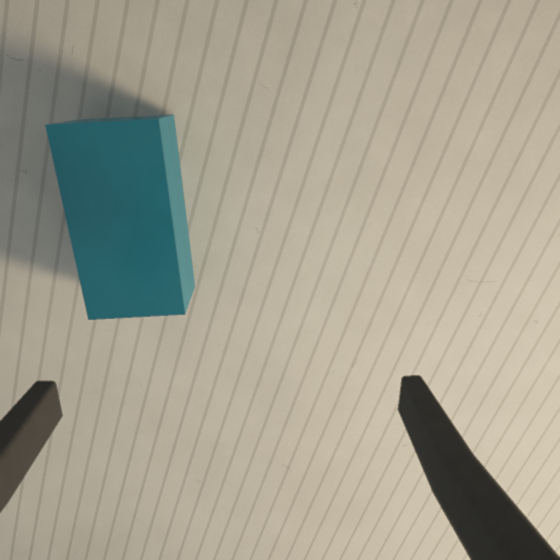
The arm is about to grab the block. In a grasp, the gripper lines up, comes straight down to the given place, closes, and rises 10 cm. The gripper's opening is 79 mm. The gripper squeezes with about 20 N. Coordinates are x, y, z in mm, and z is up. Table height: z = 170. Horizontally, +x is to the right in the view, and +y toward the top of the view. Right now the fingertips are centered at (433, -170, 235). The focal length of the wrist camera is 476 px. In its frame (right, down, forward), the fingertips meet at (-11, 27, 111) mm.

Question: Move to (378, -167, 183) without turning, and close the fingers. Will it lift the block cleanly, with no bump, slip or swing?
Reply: No

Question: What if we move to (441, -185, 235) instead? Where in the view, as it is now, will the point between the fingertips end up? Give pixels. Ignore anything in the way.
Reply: (262, 446)

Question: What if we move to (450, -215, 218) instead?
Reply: (296, 486)

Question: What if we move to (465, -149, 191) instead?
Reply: (343, 250)

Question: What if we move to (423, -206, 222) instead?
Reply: (203, 472)

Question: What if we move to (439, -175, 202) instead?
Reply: (257, 345)

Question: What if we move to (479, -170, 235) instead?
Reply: (427, 393)

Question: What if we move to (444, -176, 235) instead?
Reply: (278, 417)
